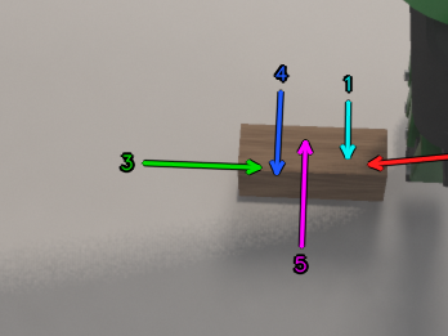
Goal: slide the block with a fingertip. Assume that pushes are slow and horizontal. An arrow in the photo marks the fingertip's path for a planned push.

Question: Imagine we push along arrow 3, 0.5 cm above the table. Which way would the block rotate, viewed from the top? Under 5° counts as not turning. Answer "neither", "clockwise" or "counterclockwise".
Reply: neither
